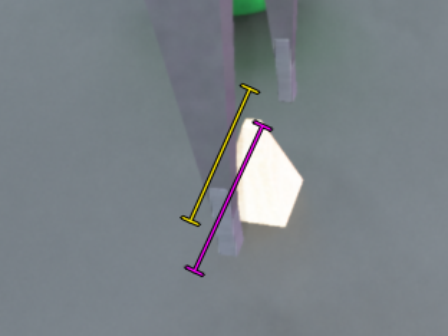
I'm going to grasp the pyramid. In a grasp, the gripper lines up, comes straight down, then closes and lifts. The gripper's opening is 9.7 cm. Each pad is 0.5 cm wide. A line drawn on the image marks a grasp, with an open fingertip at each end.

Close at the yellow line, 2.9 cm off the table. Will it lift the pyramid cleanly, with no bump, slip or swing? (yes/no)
no
